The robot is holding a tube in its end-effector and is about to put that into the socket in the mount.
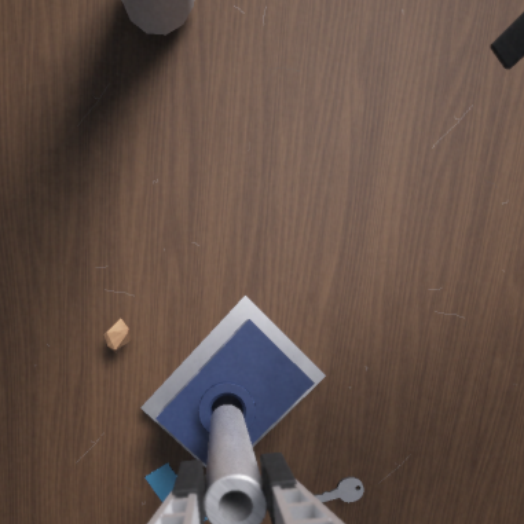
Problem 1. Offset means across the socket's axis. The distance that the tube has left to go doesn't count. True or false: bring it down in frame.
False

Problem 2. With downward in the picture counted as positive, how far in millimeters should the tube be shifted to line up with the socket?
-2.4 mm

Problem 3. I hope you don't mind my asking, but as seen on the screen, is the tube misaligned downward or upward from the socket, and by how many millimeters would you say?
Downward, 2.4 mm
